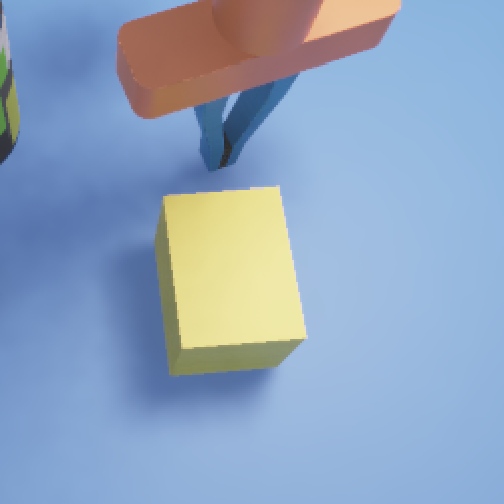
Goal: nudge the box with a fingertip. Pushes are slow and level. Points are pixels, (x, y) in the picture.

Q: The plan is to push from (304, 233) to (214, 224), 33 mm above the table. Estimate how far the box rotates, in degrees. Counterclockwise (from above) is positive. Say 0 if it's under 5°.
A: 42
